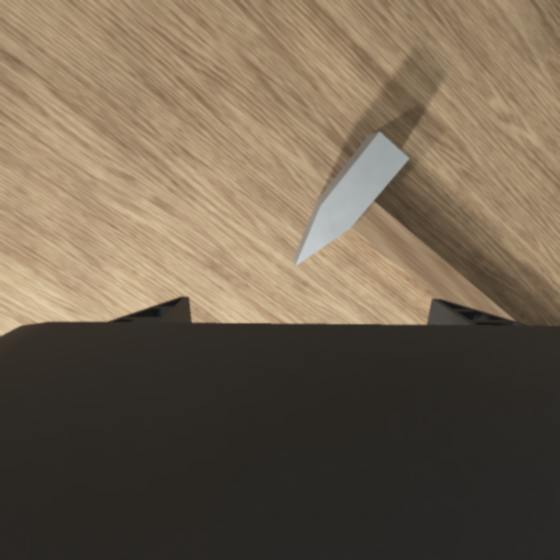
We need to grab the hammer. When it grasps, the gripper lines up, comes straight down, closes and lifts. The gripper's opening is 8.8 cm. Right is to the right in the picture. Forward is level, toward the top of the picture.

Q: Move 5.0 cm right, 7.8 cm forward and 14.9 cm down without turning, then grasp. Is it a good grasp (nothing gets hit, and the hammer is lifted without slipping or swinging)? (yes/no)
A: no
